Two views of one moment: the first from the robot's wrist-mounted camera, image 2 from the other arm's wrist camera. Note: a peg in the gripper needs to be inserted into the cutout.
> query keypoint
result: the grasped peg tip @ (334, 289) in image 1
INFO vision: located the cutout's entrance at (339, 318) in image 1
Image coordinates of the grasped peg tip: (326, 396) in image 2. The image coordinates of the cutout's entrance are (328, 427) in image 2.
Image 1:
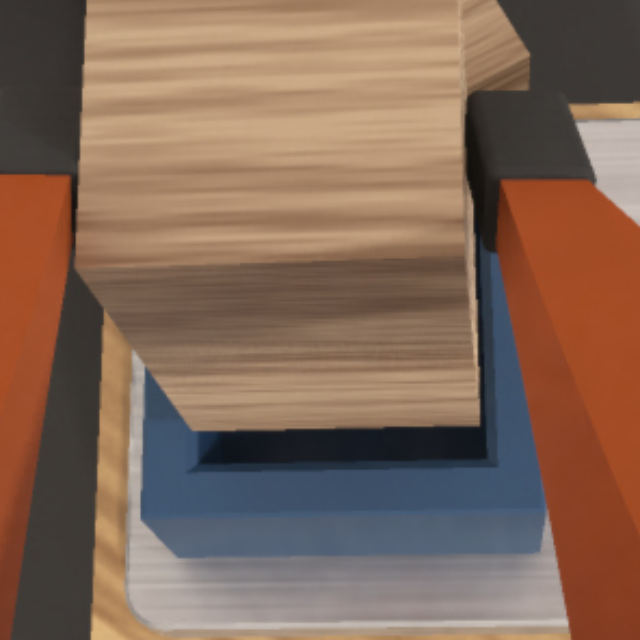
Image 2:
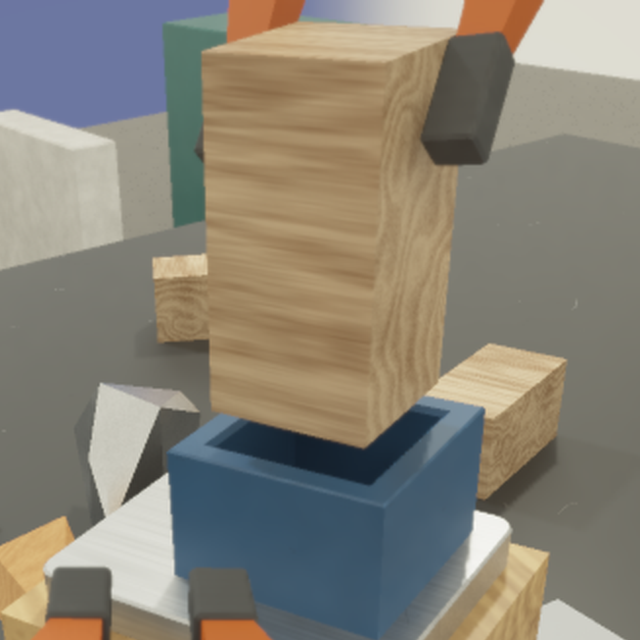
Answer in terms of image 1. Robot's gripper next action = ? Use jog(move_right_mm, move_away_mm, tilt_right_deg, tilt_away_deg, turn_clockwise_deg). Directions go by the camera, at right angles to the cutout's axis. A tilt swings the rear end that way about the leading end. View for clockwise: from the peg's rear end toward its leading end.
jog(-0.2, -1.2, 1, 0, 0)
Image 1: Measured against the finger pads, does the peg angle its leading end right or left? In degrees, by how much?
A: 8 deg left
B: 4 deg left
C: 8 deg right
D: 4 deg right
C
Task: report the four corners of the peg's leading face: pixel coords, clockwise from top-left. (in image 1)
(198, 163), (471, 153), (480, 425), (192, 431)
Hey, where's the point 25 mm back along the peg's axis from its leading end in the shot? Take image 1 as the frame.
(308, 207)
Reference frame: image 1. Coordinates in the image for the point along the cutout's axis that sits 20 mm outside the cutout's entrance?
(324, 259)
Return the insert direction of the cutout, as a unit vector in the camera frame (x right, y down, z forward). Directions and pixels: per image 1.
[0.09, 0.36, 0.93]
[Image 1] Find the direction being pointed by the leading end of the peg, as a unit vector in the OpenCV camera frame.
[0.10, 0.36, 0.93]
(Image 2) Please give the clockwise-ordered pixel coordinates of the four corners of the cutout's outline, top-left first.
(211, 443), (295, 381), (443, 412), (367, 482)
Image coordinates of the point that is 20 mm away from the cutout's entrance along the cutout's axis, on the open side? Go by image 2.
(331, 312)
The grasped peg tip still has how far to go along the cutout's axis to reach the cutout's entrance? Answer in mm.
6.1 mm
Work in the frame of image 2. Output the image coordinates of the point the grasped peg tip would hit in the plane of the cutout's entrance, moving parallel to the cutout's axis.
(325, 430)
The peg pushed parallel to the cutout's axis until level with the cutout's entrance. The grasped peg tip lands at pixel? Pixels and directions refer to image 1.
(339, 307)
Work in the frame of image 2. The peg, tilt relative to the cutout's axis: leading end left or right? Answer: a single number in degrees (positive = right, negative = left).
-1
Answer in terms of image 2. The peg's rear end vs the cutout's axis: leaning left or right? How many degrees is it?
1 deg right
